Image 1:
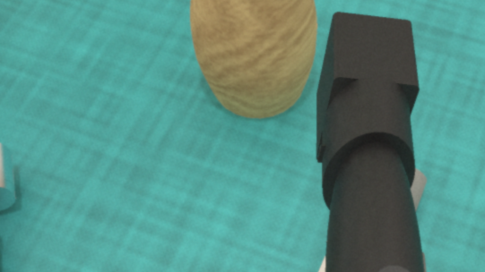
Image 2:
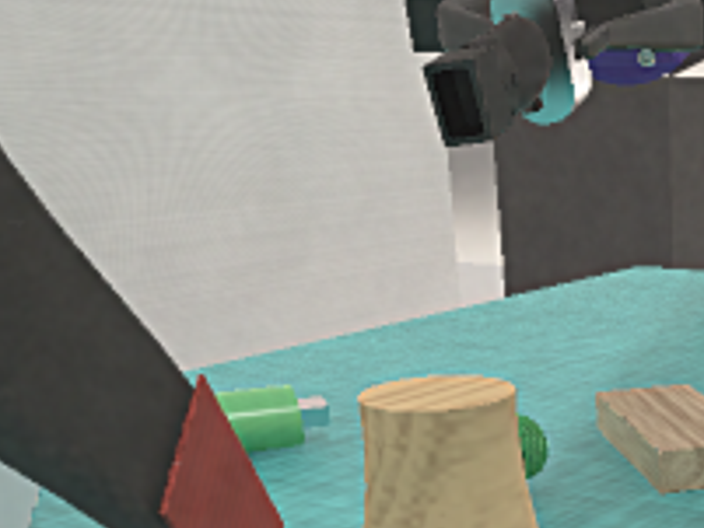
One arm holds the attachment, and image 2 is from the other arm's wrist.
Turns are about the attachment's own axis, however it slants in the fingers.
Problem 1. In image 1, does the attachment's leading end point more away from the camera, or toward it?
away

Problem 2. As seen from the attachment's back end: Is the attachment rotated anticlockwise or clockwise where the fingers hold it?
clockwise

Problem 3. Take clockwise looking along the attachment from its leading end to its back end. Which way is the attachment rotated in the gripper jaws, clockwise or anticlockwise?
anticlockwise

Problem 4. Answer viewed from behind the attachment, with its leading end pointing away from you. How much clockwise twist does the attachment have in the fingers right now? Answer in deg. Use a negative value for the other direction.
+7
